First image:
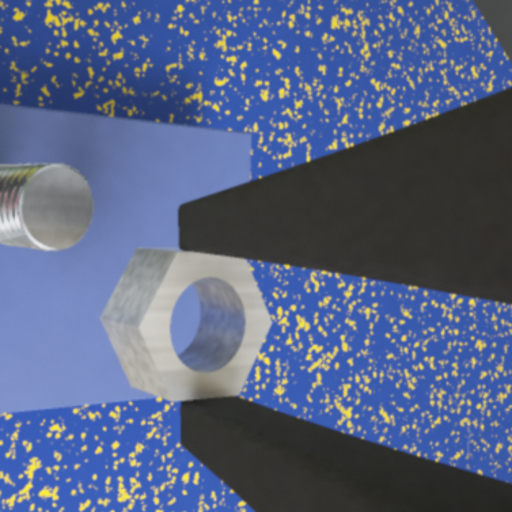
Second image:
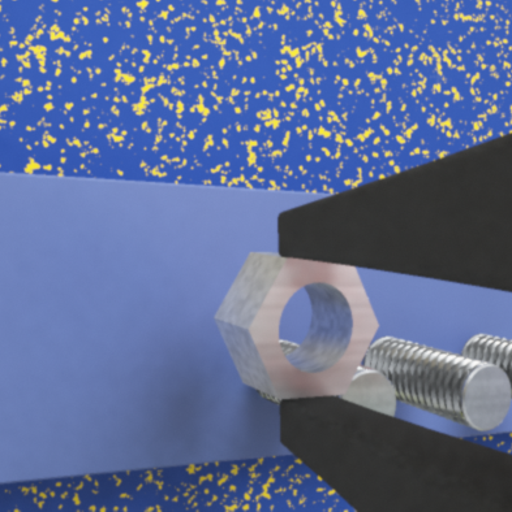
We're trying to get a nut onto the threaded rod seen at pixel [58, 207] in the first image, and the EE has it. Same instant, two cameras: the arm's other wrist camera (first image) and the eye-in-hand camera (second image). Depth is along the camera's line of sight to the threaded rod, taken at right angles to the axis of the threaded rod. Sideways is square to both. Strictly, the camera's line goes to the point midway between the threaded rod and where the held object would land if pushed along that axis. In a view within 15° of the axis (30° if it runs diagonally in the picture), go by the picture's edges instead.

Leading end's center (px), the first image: (165, 315)
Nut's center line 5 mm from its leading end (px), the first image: (190, 320)
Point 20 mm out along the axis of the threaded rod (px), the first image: (165, 214)
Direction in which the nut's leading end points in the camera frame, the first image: [-0.52, 0.04, 0.86]
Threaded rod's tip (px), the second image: (368, 406)
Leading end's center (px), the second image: (277, 316)
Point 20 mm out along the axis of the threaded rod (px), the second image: (478, 450)
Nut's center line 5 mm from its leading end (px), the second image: (299, 322)
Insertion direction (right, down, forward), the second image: [-0.44, 0.03, 0.90]
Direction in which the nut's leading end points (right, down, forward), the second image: [-0.47, 0.01, 0.88]
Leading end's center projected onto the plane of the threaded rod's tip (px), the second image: (275, 315)
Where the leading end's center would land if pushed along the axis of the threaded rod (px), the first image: (163, 314)
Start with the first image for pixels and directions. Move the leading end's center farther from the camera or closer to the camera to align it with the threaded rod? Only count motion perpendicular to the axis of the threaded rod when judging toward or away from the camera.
Closer
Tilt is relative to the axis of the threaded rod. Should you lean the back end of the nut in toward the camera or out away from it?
away
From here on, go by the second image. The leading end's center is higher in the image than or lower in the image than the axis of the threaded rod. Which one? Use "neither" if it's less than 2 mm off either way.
Higher
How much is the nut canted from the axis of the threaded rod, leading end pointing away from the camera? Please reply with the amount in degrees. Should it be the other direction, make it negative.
-2.1
